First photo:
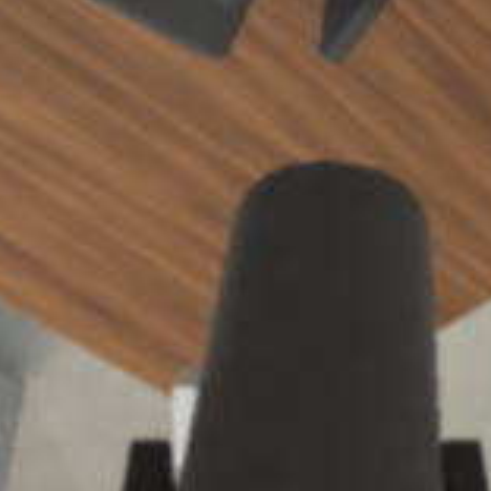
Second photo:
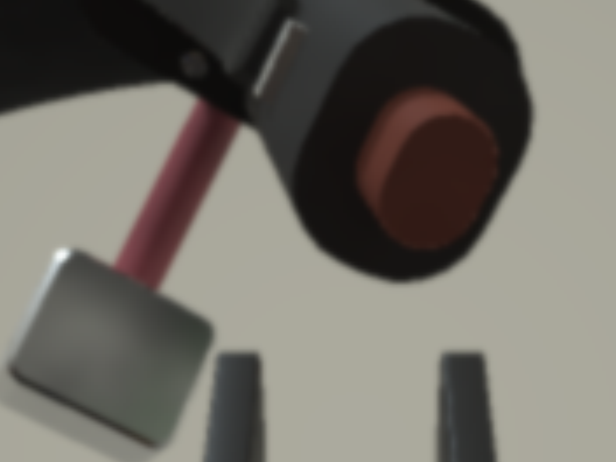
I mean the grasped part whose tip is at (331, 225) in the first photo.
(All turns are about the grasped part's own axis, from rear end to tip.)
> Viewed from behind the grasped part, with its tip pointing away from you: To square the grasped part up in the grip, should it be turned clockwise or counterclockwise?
counterclockwise

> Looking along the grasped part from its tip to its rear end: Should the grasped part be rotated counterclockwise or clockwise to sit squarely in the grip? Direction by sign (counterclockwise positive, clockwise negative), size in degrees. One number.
-4.2
